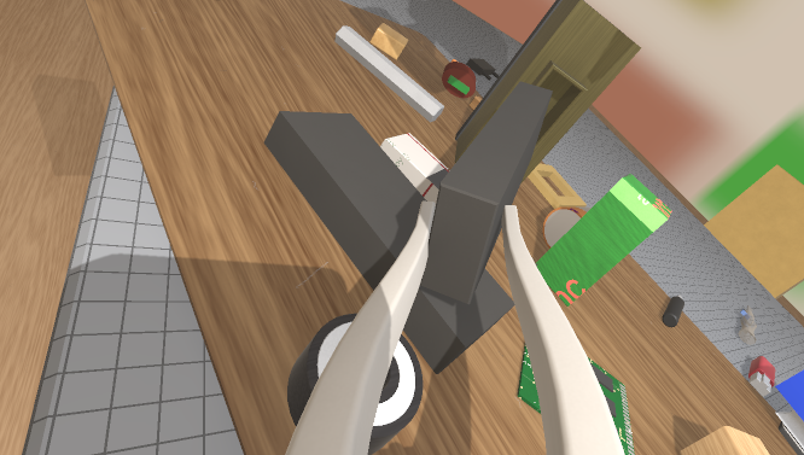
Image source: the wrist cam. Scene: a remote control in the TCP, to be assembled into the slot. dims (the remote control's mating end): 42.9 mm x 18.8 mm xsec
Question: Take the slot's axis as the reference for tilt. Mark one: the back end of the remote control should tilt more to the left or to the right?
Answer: right

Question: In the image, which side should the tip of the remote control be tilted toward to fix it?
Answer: Left

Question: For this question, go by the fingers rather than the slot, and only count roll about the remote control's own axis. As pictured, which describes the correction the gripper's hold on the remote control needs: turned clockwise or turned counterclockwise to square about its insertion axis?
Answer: It needs to be turned counterclockwise.

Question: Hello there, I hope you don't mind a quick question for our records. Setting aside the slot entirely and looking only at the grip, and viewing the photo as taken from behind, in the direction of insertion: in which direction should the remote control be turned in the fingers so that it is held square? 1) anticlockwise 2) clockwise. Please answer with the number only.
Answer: 1

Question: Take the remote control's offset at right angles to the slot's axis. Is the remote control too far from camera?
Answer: No

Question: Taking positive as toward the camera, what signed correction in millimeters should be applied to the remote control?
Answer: -7 mm

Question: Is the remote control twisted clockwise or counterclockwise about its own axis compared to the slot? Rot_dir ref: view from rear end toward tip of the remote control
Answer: counterclockwise

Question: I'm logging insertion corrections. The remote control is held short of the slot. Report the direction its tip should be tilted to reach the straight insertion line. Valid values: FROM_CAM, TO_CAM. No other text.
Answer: TO_CAM

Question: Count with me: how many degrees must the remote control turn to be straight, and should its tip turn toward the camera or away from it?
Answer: 7 degrees, toward the camera.

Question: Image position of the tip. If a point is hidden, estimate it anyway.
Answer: [526, 120]

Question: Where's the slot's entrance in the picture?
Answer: [543, 110]

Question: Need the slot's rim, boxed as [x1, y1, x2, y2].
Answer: [506, 70, 581, 147]

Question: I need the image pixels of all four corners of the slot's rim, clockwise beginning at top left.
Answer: [553, 70], [581, 91], [533, 147], [506, 128]

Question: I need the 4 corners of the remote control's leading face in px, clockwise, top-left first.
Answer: [521, 82], [551, 91], [530, 156], [502, 147]

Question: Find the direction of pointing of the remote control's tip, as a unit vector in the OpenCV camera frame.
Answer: [0.30, -0.43, 0.85]

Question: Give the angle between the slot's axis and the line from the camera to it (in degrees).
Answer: 22

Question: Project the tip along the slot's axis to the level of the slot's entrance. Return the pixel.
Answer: [522, 105]
